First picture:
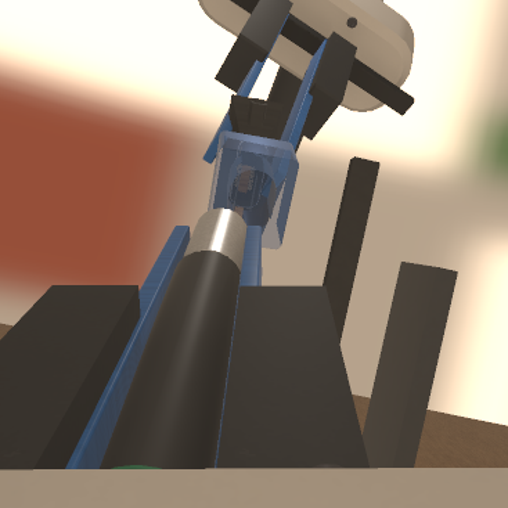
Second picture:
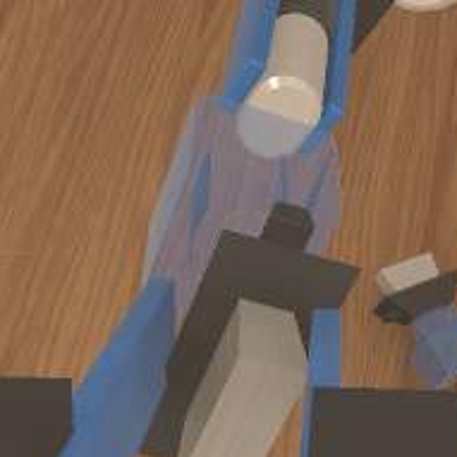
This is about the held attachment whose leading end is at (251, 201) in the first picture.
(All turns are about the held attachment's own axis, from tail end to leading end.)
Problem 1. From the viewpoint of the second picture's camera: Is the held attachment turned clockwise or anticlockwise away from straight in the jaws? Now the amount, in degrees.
21° clockwise
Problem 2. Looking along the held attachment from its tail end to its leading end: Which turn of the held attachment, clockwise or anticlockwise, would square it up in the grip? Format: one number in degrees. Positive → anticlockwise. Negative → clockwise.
21
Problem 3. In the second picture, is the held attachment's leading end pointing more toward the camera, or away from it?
Away
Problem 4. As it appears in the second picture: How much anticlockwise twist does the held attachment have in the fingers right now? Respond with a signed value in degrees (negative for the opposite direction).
-21
